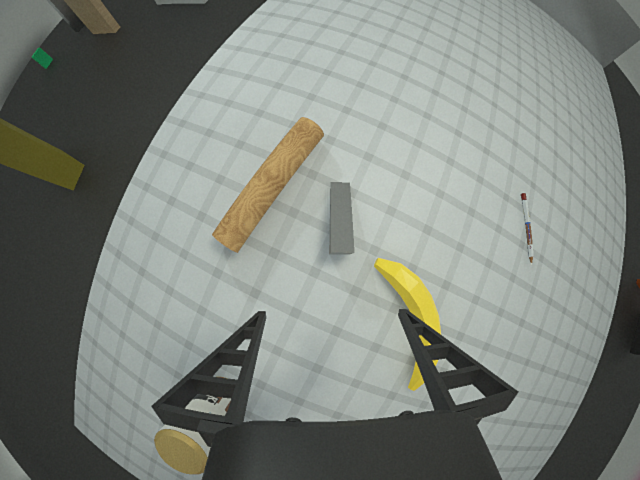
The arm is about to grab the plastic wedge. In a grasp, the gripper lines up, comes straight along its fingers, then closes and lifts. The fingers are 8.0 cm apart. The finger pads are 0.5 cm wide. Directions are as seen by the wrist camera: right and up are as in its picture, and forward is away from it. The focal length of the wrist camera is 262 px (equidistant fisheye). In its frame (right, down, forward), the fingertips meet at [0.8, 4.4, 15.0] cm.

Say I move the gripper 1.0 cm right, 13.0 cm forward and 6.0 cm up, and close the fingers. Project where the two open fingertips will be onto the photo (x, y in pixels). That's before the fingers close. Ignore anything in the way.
[299, 225] and [372, 225]

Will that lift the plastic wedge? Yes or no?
Yes
